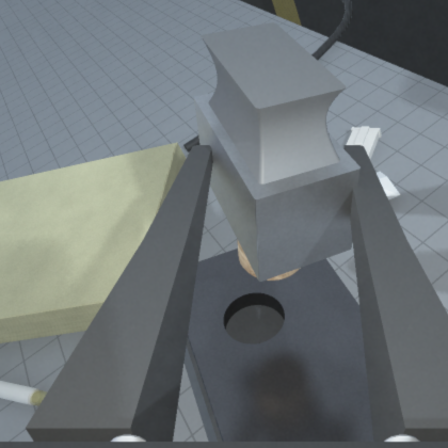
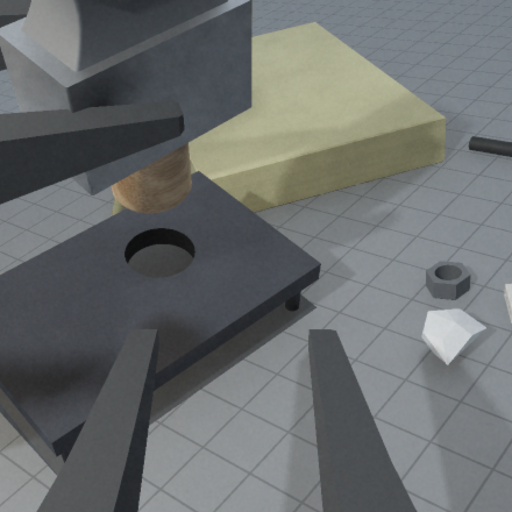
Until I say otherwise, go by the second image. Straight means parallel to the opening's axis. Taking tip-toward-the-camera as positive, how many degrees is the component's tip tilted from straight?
-2.5 degrees
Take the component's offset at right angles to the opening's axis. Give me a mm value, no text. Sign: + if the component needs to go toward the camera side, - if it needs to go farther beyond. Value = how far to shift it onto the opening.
-9.0
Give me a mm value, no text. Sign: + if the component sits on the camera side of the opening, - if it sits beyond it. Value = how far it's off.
9.0
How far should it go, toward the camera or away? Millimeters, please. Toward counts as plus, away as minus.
-9.0 mm
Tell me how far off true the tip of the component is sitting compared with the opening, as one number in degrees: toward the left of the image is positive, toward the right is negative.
-2.1°
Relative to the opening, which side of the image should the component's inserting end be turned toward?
Left
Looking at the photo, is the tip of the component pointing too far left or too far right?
It's pointing too far right.
